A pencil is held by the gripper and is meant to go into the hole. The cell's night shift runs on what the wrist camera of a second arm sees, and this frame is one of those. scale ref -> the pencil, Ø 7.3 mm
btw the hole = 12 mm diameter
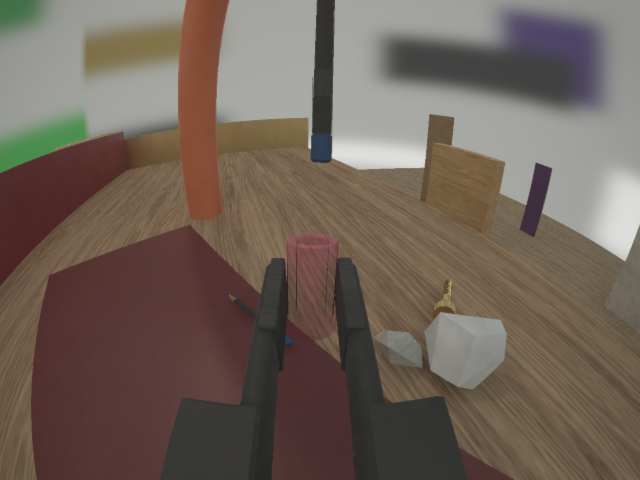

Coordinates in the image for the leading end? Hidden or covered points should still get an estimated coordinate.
(320, 162)
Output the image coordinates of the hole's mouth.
(312, 239)
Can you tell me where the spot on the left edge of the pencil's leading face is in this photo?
(313, 162)
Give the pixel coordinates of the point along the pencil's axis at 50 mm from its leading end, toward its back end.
(325, 31)
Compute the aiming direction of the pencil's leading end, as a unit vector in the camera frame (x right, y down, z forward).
[-0.03, 0.95, 0.30]
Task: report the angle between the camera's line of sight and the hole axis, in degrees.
73°
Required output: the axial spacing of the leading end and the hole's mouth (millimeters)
27.7 mm
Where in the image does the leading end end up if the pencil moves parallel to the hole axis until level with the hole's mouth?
(318, 238)
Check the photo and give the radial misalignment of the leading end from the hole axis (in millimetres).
2.2 mm
